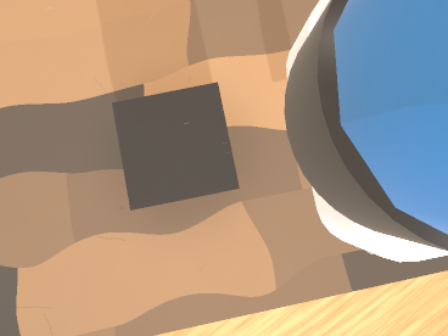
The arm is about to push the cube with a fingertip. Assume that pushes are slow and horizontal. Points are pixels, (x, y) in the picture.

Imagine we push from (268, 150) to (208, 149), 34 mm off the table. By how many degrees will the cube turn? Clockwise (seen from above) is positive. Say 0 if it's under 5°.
0

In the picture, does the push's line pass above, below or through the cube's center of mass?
Through it

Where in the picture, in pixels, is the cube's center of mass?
(178, 149)
